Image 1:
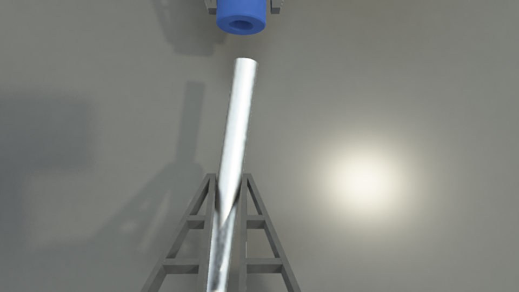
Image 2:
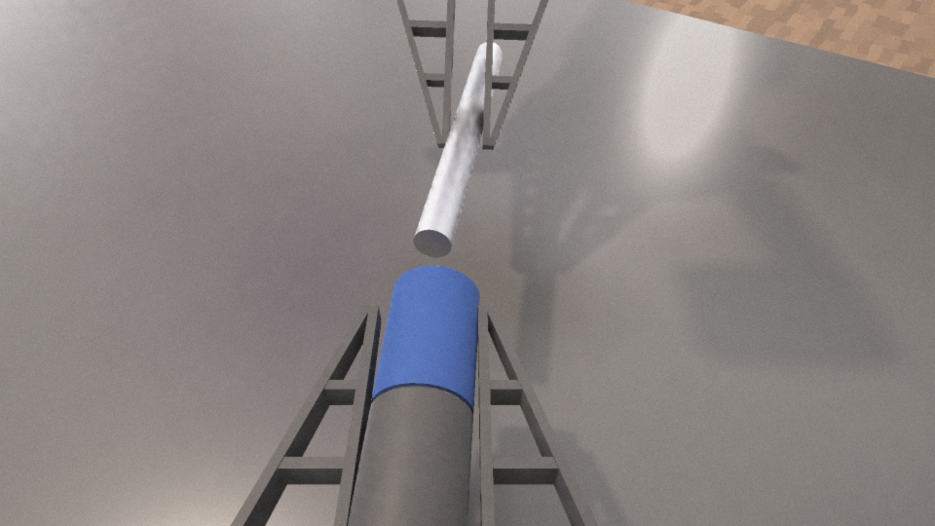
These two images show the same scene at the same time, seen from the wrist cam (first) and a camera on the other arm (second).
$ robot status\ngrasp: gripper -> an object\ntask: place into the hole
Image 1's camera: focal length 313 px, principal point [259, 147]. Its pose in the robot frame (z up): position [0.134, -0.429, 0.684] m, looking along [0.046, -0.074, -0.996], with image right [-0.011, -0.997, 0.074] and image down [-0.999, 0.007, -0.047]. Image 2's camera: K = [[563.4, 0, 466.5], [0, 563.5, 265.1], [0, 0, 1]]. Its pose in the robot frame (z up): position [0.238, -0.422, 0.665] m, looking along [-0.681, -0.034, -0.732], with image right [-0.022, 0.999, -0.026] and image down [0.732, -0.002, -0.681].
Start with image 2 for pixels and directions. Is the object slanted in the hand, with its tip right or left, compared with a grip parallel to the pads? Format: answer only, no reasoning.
left
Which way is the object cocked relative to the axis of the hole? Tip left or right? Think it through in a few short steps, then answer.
Tip at [432, 243]
50 mm back along its center line: [475, 102]
If it were straight, that would be at [452, 103]
The difference has a component of 22.2 px right
At about 4.06 px/mm, that's 22.2 / 4.06 = 5.5 mm
Its rear end leans asin(5.5 / 50) = 6° that way, so its tip points left
=> left
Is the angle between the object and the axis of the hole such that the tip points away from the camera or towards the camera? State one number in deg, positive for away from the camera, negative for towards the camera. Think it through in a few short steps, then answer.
Tip at [432, 243]
50 mm back along its center line: [475, 102]
If it were straight, that would be at [452, 103]
The difference has a component of 4.3 px towards the camera
At about 3.63 px/mm, that's 4.3 / 3.63 = 1.2 mm
Its rear end leans asin(1.2 / 50) = 1° that way, so its tip points away from the camera
=> 1
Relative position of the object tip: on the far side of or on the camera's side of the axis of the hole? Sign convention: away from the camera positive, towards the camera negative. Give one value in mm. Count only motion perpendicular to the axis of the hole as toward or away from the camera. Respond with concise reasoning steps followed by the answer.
Image 2: tip at [432, 243], hole at [436, 294]
Image 1: tip at [246, 62], hole at [241, 25]
Let g be the gap along the axis, d the offset away from image 2's camera, and s the offset to the right in image 2
s ≈ -2.0 mm
In image 2 it looks 9.2 mm out along the axis: 0.76 g - 0.65 d - 0.01 s = 9.2
In image 1 it looks 10.1 mm out along the axis: 0.92 g + 0.39 d + 0.06 s = 10.1
Solving: g = 11.4 mm, d = -0.8 mm
=> -0.8
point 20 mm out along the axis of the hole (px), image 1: [239, 91]
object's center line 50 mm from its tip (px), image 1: [222, 230]
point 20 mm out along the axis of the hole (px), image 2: [446, 217]
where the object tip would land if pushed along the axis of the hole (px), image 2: [425, 289]
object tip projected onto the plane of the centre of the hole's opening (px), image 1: [247, 24]
